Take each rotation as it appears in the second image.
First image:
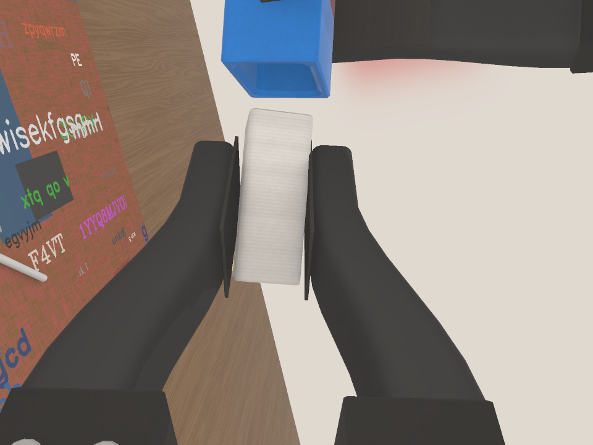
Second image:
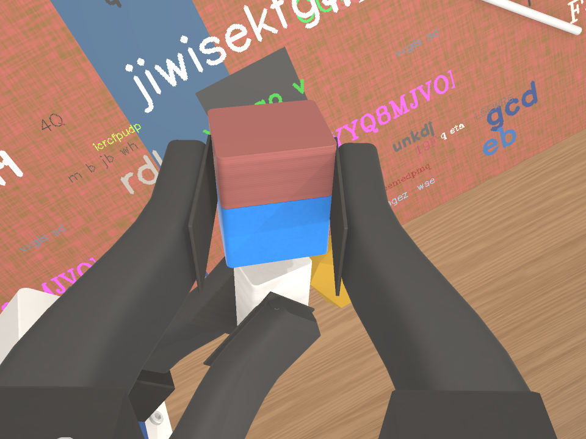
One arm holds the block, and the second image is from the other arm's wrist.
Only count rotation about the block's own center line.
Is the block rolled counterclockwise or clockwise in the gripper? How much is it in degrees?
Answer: counterclockwise, 7°
